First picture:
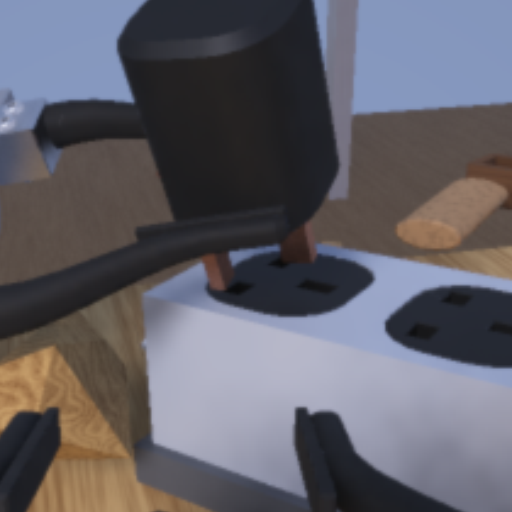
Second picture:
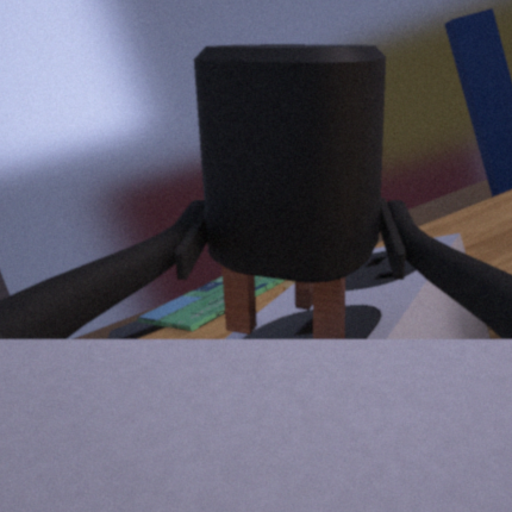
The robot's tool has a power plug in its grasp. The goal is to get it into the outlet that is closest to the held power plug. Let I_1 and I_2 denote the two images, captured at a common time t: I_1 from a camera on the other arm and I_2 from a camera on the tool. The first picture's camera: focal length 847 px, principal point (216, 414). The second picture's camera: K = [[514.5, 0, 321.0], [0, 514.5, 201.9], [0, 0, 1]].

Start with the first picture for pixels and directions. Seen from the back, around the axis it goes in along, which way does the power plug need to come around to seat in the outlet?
Clockwise
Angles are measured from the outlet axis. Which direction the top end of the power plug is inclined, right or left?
It is inclined to the left.
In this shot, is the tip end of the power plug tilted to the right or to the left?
It's tilted to the right.
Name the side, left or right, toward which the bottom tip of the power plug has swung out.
right
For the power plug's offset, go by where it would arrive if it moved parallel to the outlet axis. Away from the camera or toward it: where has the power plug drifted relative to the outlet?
Toward it
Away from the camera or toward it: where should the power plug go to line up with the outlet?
Away from it
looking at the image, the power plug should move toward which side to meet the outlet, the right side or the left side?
the right side
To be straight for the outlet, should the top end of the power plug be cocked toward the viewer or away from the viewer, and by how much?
Away from the viewer, 17°
